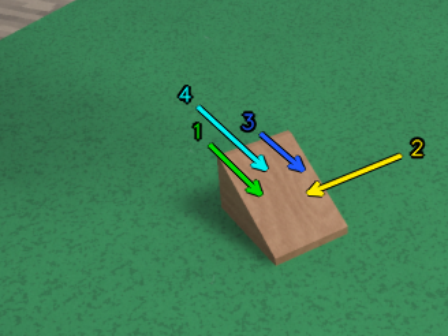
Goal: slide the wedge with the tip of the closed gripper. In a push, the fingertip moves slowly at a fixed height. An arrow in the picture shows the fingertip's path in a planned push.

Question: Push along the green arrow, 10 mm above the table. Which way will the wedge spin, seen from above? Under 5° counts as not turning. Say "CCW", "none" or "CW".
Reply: CCW
